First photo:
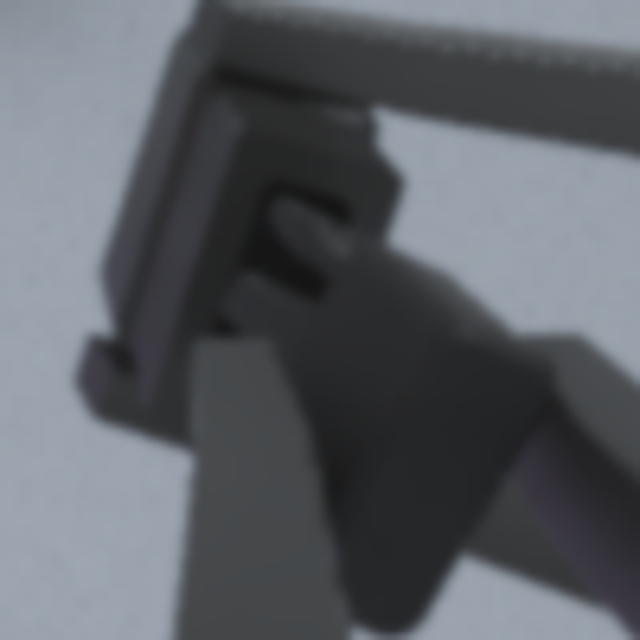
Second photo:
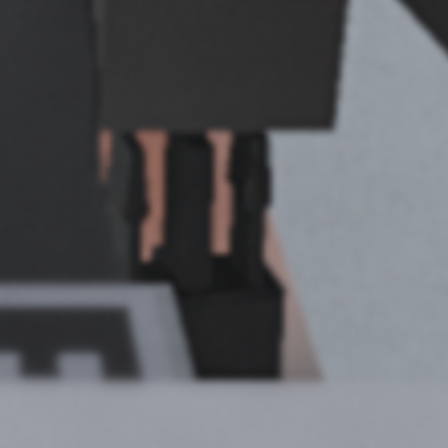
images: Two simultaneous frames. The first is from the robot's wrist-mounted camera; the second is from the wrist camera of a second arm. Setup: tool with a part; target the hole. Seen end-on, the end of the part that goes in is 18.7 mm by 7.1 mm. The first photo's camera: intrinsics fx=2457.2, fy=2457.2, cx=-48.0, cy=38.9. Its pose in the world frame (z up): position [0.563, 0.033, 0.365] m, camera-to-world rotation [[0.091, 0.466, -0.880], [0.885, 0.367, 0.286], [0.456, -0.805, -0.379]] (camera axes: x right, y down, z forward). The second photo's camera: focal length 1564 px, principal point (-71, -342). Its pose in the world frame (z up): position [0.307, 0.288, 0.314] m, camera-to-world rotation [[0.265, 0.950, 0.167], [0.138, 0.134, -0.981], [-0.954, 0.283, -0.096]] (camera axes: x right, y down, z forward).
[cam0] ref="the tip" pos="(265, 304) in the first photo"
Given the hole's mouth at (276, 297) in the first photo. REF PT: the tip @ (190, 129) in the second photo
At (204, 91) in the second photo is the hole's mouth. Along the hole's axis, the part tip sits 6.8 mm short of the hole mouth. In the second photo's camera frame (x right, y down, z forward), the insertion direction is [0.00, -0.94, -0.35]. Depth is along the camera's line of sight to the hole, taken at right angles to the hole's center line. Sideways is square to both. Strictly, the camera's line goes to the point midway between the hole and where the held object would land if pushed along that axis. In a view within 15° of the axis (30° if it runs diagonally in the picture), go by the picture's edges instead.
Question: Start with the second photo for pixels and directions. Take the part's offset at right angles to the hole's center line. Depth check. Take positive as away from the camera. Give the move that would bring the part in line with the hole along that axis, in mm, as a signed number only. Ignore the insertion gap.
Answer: -1.9
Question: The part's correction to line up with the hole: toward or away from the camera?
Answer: Toward
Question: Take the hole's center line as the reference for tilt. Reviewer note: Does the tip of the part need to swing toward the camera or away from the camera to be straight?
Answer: The tip needs to swing 10° toward the camera.
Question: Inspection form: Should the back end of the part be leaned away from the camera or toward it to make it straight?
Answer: The back end should be leaned 10° away from the camera.
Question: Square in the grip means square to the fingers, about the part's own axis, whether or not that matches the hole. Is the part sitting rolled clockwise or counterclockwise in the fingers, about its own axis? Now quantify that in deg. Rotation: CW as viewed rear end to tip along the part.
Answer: clockwise, 29°
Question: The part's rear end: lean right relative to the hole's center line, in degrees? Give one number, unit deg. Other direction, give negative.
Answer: 2
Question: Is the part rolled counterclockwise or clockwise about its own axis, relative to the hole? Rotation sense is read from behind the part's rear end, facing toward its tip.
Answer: clockwise
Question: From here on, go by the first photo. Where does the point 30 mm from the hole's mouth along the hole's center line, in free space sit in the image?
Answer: (331, 412)
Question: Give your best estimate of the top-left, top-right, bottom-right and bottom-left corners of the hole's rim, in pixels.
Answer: (266, 175), (358, 202), (285, 417), (194, 391)
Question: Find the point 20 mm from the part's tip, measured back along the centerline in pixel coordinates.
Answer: (345, 392)
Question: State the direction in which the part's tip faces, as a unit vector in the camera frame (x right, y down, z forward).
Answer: [-0.17, -0.22, 0.96]
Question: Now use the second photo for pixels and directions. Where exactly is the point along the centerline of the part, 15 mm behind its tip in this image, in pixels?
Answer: (186, 248)
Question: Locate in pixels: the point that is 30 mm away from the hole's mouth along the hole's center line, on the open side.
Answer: (188, 302)
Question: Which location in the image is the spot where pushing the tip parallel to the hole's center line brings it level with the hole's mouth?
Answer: (193, 79)
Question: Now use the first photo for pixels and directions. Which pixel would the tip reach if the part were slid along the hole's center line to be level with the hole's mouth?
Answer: (255, 281)
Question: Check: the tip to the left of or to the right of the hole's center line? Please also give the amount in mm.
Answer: left, 1.0 mm
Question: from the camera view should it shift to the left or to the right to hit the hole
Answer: to the right
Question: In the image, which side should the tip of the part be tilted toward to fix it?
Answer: Right
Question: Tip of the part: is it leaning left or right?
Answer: Left.
